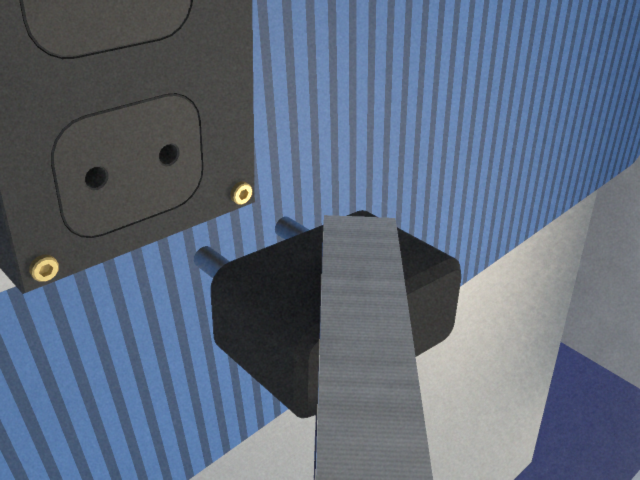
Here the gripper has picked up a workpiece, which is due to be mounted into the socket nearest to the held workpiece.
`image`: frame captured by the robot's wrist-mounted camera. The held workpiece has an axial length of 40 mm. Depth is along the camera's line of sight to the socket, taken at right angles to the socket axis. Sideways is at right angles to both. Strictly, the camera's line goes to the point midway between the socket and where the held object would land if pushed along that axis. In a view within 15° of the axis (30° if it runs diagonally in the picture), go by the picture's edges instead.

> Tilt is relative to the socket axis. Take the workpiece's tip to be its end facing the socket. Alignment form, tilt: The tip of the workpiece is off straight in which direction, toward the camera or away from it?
The tip is off straight by 4° away from the camera.

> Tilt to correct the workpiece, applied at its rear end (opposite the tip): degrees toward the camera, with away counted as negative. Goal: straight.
-4°

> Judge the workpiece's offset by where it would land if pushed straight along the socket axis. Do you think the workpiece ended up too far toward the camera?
Yes

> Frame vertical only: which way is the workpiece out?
Toward the top
